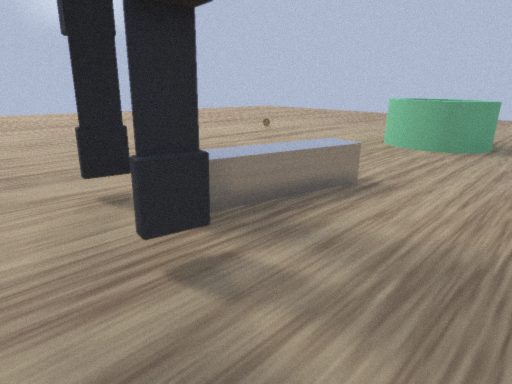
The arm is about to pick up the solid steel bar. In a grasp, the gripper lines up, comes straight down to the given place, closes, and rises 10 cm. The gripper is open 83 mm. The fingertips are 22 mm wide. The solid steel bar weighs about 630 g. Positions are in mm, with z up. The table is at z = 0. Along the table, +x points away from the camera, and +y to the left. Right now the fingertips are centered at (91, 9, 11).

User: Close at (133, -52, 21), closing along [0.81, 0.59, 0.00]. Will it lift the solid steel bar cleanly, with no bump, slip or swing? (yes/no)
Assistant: yes
